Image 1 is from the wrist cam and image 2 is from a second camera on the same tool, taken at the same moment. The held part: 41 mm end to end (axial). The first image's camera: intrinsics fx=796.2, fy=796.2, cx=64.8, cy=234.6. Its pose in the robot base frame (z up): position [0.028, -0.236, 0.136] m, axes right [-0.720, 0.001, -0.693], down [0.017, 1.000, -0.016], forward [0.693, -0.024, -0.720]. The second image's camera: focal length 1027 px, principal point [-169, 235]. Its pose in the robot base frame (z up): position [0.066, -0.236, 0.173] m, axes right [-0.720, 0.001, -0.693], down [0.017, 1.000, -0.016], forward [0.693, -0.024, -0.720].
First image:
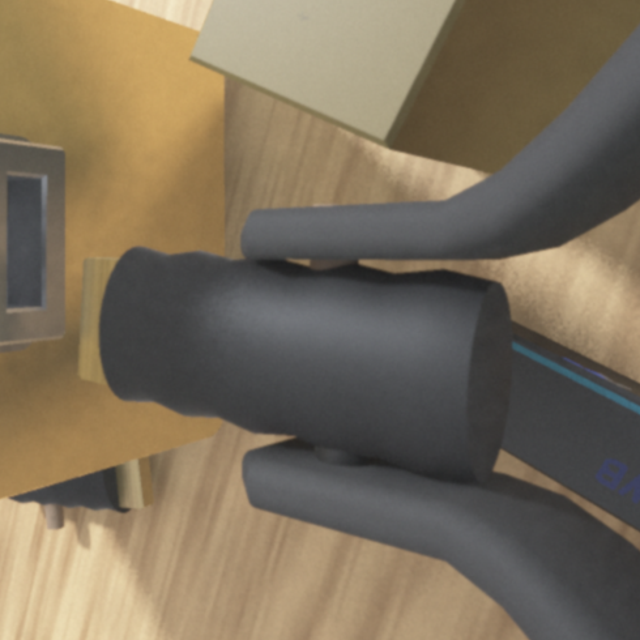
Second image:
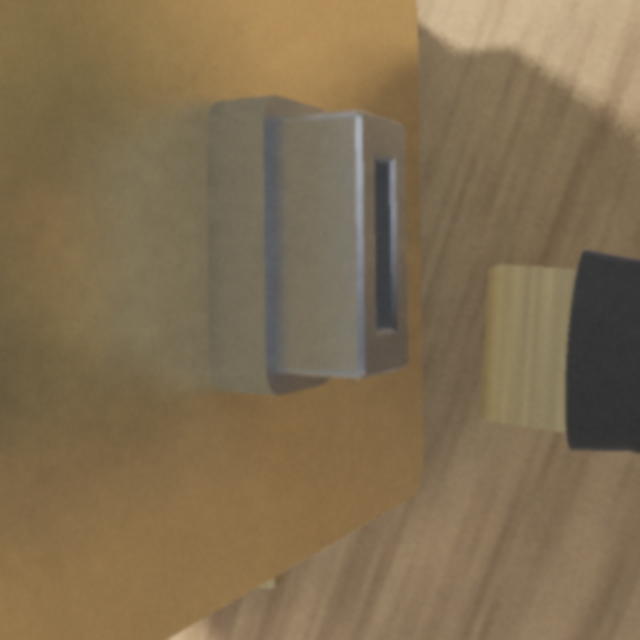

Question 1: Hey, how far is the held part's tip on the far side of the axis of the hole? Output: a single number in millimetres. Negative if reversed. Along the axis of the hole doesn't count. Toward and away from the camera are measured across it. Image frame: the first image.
3.4
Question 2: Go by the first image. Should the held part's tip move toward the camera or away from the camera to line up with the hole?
Toward
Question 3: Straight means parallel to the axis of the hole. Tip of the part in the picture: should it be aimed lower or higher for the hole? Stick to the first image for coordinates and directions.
lower
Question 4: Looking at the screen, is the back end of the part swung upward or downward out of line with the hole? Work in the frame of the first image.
downward
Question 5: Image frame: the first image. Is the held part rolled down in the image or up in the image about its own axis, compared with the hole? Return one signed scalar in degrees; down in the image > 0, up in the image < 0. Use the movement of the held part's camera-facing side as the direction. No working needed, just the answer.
0
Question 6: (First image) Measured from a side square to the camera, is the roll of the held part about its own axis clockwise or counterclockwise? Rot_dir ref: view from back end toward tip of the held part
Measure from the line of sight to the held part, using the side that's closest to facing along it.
Counterclockwise
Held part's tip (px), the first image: [91, 316]
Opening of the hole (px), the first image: [27, 242]
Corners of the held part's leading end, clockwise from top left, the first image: [83, 260], [104, 259], [98, 371], [77, 374]
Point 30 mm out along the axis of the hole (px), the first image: [259, 238]
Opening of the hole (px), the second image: [386, 244]
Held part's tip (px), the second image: [489, 340]
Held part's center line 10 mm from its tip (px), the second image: [635, 356]
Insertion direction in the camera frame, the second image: [-0.72, 0.02, 0.69]
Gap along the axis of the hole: 7.2 mm
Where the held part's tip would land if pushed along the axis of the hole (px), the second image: [397, 336]
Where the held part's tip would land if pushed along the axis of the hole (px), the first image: [45, 313]
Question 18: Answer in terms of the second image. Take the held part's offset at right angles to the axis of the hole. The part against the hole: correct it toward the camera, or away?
toward the camera
